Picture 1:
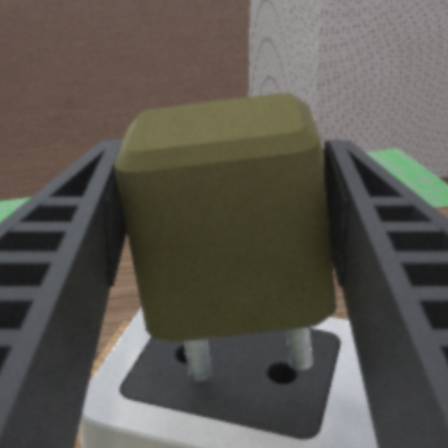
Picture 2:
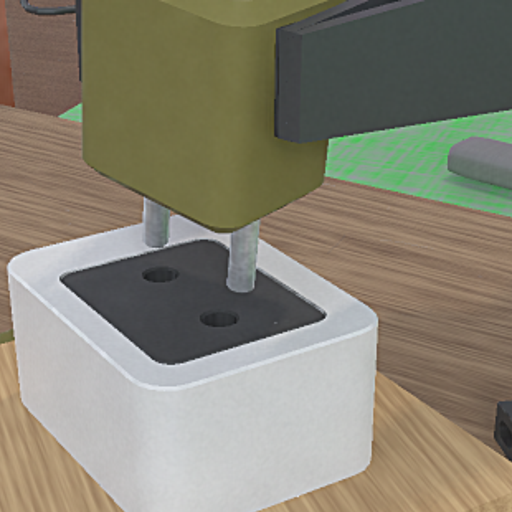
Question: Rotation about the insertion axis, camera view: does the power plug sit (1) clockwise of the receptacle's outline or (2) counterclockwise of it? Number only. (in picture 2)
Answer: 2
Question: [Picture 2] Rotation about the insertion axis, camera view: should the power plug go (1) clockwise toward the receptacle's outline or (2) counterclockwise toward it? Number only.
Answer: 1
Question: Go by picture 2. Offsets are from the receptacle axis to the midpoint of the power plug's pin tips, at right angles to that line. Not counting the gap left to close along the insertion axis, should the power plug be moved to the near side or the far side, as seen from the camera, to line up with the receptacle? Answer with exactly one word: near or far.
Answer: near
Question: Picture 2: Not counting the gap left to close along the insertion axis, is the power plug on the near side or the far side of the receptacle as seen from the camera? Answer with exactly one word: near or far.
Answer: far
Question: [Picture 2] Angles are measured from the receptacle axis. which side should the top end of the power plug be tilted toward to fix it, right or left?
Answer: left
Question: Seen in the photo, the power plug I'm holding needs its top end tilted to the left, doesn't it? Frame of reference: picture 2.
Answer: Yes
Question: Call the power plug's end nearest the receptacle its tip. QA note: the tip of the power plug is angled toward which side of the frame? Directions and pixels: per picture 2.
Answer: Left
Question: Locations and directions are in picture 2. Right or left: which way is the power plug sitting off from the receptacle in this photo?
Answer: right
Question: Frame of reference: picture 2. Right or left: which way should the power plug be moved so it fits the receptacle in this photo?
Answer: left
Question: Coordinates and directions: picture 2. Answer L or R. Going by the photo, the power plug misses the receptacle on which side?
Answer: R
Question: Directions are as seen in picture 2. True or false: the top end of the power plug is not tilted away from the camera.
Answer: True
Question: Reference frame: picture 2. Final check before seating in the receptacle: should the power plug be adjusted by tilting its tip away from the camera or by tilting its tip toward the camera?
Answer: It should be adjusted by tilting its tip 6.8° toward the camera.
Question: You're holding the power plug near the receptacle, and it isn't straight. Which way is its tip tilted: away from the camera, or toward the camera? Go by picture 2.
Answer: away
